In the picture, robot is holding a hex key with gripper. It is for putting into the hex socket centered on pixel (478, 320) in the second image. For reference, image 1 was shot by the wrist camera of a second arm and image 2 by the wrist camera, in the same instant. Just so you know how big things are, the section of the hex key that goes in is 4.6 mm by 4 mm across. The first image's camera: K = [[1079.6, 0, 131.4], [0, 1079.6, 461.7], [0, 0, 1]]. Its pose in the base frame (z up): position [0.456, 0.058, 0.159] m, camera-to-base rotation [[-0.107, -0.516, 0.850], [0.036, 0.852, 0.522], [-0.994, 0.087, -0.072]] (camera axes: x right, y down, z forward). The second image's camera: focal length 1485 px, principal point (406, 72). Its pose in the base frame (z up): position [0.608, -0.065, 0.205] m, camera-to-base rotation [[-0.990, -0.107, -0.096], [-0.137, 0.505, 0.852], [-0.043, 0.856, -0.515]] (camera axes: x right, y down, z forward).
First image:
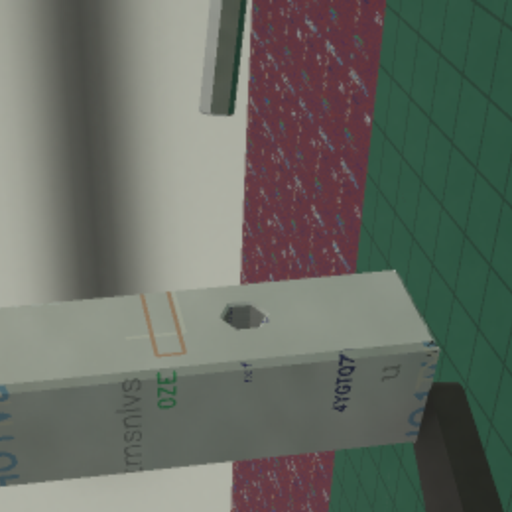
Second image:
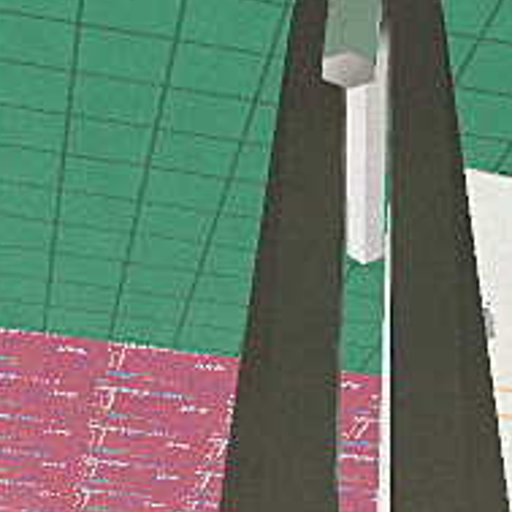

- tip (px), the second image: (365, 248)

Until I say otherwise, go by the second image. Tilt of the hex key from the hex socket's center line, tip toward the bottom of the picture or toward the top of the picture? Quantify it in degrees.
down, 9°

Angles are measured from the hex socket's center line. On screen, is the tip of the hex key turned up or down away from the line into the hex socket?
down

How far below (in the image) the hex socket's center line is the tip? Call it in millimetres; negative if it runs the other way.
0
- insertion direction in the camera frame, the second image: [-0.36, 0.46, 0.81]

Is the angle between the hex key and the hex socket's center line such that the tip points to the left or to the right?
right

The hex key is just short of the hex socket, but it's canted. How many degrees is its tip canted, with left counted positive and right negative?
-20°
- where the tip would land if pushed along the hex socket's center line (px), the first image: (211, 222)
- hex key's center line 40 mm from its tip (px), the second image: (367, 23)
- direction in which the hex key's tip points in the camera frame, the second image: [-0.02, 0.62, 0.78]
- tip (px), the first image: (216, 114)
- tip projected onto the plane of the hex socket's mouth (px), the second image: (322, 295)
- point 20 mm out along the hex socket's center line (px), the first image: (254, 169)
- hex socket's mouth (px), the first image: (244, 315)

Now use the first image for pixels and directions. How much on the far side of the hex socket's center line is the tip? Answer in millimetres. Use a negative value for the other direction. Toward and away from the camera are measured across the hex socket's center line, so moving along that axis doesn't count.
21
